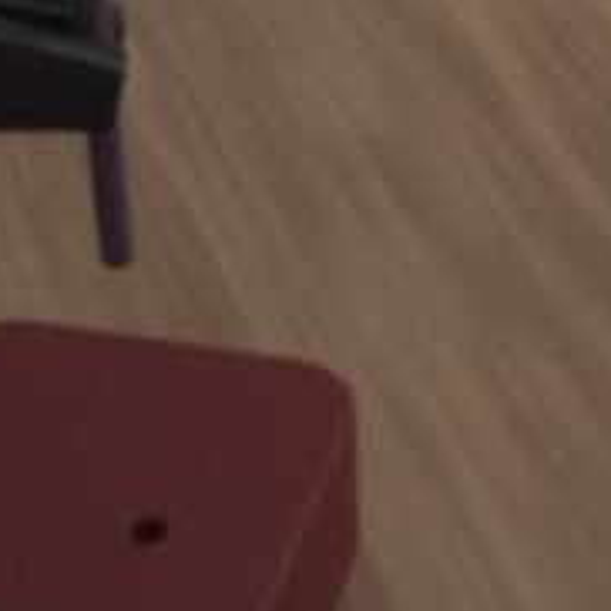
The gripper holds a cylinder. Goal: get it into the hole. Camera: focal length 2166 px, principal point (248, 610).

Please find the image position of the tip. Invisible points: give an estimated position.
(117, 260)
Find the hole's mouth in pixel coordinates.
(146, 530)
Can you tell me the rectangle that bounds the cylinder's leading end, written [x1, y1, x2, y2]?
[100, 249, 135, 270]
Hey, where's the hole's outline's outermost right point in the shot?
(165, 528)
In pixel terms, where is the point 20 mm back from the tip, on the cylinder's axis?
(101, 108)
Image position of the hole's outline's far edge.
(145, 518)
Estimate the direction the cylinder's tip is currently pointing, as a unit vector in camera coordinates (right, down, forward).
[0.04, 0.70, 0.71]
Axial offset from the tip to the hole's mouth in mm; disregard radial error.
40.5 mm
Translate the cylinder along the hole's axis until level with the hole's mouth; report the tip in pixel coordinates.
(145, 528)
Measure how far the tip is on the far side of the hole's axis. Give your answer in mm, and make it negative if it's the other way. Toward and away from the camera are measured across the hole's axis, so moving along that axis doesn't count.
0.4
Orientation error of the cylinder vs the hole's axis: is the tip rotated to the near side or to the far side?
Far side
